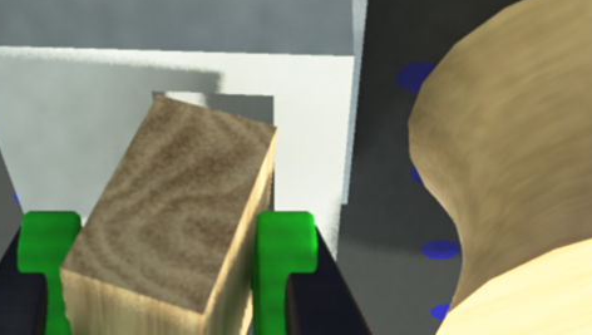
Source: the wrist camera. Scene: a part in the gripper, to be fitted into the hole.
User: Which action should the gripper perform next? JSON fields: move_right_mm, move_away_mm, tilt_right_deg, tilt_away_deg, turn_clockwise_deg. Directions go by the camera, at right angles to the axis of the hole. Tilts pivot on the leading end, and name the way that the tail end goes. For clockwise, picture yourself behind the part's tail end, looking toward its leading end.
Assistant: {"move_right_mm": 0.5, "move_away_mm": 4.7, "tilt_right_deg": 14, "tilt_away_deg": 5, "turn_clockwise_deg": -4}
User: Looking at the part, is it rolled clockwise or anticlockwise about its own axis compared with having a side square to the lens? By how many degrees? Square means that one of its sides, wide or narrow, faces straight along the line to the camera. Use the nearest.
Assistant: 12.8 degrees anticlockwise
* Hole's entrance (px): (219, 177)
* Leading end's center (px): (212, 205)
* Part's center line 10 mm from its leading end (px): (184, 268)
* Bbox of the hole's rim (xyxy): [151, 91, 274, 247]
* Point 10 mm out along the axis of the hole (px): (212, 241)
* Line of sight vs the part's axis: 53.2 degrees
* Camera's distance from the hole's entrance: 12.2 cm
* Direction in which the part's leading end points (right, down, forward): [0.33, -0.60, 0.72]
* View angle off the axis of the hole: 55.1 degrees
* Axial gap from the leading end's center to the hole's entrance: 8 mm
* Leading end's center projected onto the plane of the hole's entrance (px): (217, 156)
